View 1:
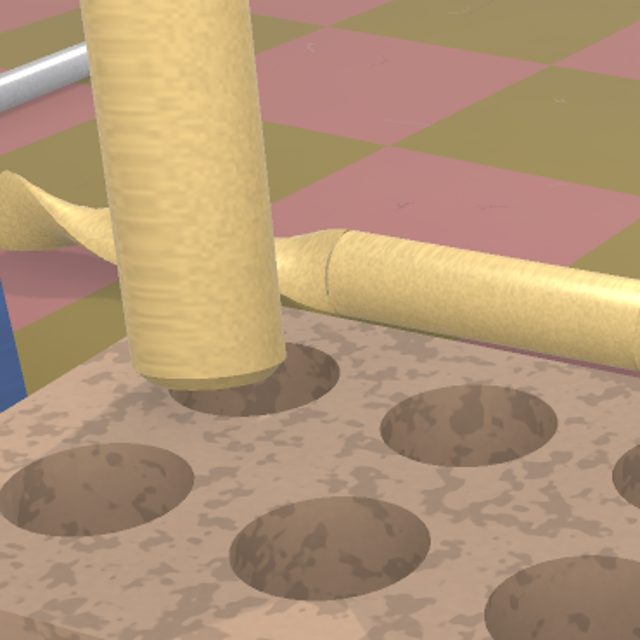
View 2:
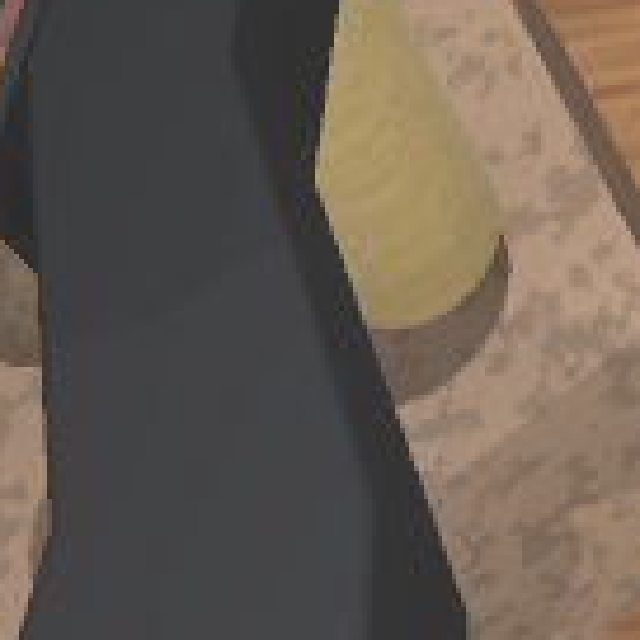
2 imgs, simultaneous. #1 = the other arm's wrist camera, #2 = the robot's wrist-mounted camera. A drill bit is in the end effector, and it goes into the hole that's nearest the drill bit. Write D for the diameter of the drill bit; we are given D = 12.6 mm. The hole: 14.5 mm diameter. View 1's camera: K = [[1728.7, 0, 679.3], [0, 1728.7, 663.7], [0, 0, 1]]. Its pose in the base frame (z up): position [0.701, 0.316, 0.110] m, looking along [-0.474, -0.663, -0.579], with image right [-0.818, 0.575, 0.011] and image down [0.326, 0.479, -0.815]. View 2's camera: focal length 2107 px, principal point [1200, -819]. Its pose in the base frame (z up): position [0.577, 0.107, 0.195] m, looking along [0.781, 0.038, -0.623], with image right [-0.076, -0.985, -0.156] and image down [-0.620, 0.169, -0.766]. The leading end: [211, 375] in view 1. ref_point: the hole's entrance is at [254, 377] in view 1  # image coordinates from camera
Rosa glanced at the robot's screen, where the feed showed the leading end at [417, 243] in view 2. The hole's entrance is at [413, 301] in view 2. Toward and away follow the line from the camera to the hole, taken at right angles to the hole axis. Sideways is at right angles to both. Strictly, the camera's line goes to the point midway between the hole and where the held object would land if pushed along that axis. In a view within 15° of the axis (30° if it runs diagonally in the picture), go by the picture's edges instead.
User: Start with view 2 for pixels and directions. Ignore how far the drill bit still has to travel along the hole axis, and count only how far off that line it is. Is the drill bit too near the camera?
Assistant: No

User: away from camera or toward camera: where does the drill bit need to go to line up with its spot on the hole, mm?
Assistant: toward camera, 2.6 mm

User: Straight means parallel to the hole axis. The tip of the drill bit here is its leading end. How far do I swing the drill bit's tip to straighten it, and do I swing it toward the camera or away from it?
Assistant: 11.6°, toward the camera

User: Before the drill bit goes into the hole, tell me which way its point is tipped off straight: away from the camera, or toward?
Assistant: Away

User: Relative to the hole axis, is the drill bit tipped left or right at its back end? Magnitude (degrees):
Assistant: right, 3.4°

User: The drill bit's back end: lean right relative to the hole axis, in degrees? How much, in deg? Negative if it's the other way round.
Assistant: 3.4

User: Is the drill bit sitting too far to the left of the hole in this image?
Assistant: No

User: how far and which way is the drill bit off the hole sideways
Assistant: 2.6 mm right
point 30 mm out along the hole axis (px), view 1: [202, 16]
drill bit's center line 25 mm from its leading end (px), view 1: [173, 62]
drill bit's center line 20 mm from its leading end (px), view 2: [352, 136]
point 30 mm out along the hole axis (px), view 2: [234, 102]
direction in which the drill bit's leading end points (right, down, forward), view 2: [-0.04, 0.72, 0.69]
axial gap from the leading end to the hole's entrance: 1.2 mm
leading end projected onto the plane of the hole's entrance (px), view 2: [423, 251]
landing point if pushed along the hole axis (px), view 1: [213, 388]
